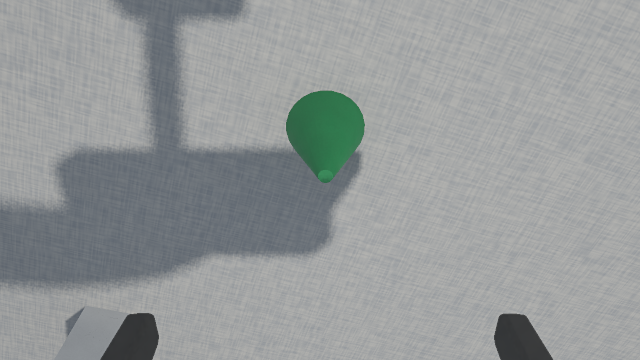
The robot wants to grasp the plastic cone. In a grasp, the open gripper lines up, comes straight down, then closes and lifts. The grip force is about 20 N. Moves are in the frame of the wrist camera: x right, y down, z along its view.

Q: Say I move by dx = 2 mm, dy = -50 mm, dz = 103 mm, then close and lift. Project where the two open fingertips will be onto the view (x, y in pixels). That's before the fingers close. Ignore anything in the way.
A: [235, 154] and [421, 153]

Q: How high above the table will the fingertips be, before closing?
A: 31 mm

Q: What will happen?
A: It's held firmly, and lifts cleanly.

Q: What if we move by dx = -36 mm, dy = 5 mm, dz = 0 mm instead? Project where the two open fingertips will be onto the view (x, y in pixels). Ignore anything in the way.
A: [15, 344] and [353, 344]
